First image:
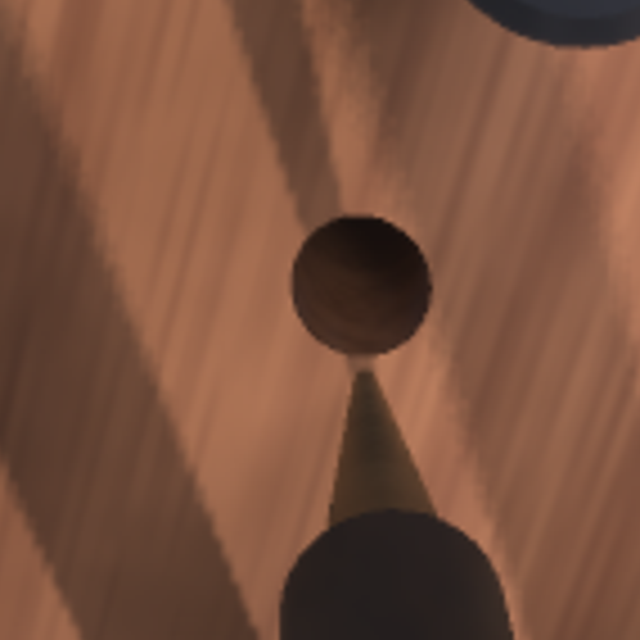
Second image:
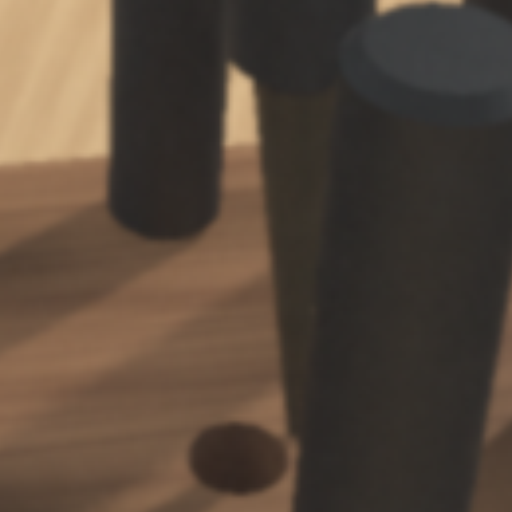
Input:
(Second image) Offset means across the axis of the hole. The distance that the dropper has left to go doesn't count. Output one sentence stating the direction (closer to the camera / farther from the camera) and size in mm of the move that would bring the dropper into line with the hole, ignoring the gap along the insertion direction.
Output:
Move it 2.9 mm closer to the camera.
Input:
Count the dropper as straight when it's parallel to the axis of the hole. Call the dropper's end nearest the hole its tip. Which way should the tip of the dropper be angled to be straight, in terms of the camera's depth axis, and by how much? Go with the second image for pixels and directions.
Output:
Away from the camera, 3°
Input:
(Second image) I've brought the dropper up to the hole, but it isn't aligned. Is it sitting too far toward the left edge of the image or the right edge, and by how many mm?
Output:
The right edge, 4.0 mm
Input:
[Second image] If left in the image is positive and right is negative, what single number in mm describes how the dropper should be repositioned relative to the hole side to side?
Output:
+4.0 mm
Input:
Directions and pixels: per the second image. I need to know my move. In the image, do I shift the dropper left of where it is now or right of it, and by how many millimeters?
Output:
Left of it, 4.0 mm
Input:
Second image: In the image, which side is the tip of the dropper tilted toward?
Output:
Right
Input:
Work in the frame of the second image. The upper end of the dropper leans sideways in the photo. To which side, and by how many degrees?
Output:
Left, 4°
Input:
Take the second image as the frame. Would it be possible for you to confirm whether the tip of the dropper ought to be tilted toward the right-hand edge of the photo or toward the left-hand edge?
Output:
It ought to be tilted toward the left-hand edge.
